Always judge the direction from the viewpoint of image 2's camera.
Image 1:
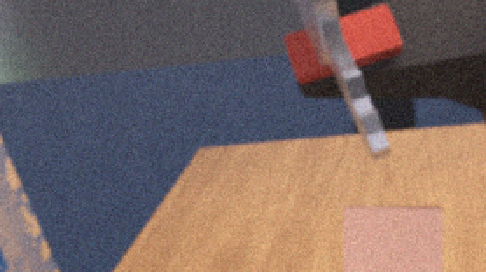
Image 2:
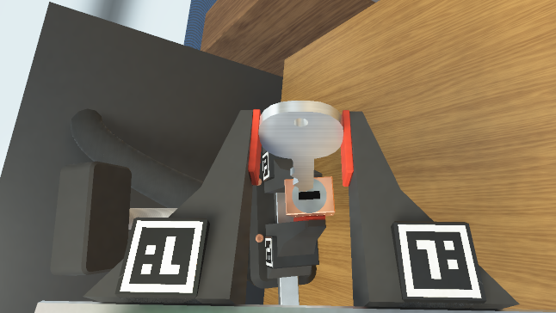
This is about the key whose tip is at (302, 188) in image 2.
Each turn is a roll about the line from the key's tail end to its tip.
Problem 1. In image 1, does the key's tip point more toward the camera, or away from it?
Toward
